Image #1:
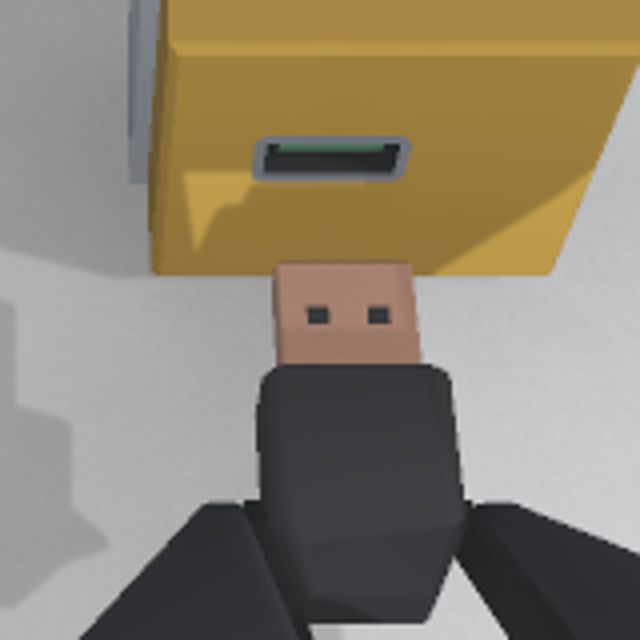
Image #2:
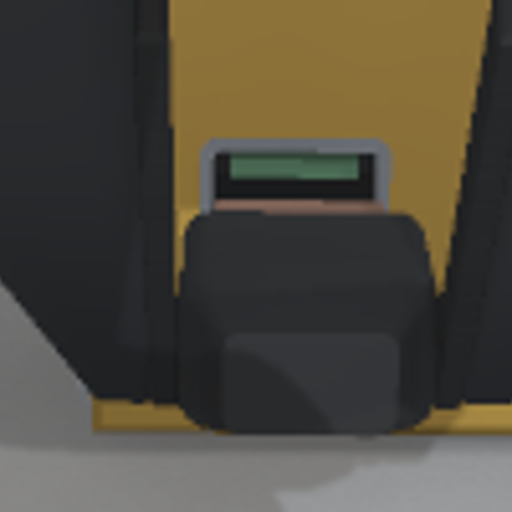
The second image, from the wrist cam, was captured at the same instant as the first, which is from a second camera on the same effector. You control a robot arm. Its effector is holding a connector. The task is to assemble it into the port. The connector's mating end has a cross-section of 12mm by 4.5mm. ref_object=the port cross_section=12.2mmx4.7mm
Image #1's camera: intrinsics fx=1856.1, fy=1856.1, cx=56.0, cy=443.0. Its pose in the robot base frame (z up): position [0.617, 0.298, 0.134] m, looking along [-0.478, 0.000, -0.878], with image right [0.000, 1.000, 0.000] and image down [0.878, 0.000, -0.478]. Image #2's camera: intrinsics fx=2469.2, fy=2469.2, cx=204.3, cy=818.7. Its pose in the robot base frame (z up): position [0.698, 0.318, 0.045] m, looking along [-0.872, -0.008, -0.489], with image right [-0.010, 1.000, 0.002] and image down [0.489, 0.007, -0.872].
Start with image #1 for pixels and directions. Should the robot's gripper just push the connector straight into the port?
Yes. It's lined up and straight, so guide it straight in.
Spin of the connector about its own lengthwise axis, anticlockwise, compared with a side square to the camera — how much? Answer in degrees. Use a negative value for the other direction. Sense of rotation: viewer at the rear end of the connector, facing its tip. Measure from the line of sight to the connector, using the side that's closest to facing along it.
-10.3
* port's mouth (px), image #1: (330, 159)
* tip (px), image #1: (340, 275)
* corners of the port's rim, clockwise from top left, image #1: (267, 143), (401, 143), (392, 174), (261, 174)
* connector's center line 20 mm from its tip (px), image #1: (357, 474)
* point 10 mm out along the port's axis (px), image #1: (338, 248)
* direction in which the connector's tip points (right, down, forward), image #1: [0.00, -0.88, 0.48]
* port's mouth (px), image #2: (294, 183)
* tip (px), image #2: (298, 231)
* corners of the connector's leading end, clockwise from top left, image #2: (213, 199), (384, 200), (382, 263), (213, 262)
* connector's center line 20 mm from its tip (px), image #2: (305, 319)
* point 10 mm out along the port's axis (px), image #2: (297, 220)
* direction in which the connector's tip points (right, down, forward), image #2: [0.01, -0.49, 0.87]
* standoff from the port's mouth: 12.8 mm
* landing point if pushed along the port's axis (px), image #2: (294, 183)
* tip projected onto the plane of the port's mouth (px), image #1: (330, 159)
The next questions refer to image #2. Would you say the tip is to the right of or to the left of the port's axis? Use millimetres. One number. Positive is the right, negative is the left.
0.0
